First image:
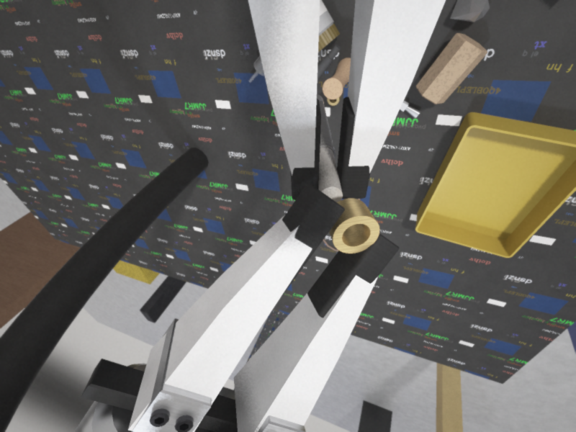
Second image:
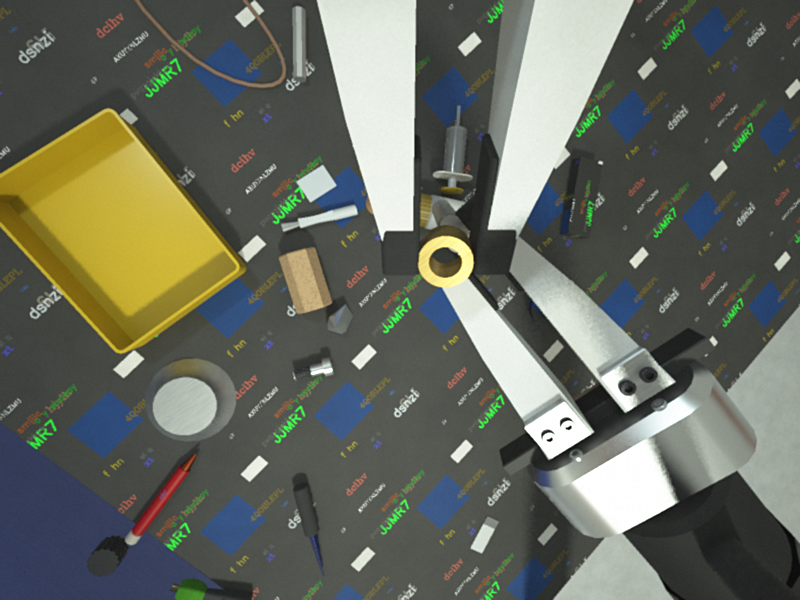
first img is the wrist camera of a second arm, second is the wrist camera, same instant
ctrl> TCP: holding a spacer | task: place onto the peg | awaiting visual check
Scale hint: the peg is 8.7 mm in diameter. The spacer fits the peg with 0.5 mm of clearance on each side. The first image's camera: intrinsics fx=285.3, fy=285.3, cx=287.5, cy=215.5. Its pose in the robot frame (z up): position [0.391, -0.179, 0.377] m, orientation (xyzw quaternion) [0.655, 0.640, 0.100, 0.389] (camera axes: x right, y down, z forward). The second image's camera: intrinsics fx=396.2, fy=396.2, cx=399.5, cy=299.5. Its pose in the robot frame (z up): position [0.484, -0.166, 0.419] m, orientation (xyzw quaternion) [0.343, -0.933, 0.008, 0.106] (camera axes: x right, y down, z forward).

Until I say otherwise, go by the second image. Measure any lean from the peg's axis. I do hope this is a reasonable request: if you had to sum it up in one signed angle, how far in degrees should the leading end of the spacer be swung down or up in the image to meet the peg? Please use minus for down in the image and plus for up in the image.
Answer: -9°
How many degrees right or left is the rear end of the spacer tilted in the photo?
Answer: 4° left.
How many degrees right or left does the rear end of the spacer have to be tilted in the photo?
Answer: 4° right.
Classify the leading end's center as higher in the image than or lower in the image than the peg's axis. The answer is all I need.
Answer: lower
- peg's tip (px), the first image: [331, 196]
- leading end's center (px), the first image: [346, 216]
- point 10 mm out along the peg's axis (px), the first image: [333, 212]
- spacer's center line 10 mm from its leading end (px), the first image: [355, 233]
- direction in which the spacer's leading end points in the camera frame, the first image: [-0.14, -0.57, 0.81]
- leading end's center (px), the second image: [445, 249]
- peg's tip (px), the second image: [458, 239]
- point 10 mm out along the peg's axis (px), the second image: [462, 245]
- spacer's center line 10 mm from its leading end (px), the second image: [445, 261]
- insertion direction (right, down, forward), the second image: [0.04, -0.32, 0.95]
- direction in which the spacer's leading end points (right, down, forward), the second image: [0.11, -0.47, 0.88]
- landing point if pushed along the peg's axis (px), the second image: [443, 243]
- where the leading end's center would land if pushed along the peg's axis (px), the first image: [343, 200]
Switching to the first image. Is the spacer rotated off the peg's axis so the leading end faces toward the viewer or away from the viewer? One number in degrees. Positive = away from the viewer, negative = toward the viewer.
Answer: 2
